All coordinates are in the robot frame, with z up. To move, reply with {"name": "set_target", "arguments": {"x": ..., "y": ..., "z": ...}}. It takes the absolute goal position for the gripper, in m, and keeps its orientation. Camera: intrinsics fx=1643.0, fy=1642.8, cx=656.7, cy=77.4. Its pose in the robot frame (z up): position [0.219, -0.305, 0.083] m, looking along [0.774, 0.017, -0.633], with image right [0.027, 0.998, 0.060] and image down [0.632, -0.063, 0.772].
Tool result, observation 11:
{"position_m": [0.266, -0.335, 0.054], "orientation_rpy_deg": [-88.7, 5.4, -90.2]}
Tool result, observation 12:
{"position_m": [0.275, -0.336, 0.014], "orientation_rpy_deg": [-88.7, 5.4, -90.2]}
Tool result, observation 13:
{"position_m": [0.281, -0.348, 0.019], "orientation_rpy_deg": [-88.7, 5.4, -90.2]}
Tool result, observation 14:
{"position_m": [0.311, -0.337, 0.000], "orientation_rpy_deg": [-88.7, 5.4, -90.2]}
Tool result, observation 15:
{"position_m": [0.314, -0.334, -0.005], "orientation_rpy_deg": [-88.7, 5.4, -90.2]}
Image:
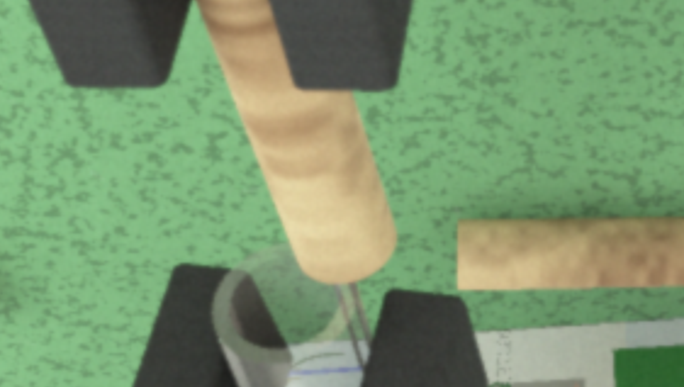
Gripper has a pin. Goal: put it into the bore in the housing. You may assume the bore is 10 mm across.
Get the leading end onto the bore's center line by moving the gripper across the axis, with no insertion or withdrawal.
{"name": "set_target", "arguments": {"x": 0.314, "y": -0.339, "z": 0.001}}

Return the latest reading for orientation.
[-88.7, 5.4, -90.2]
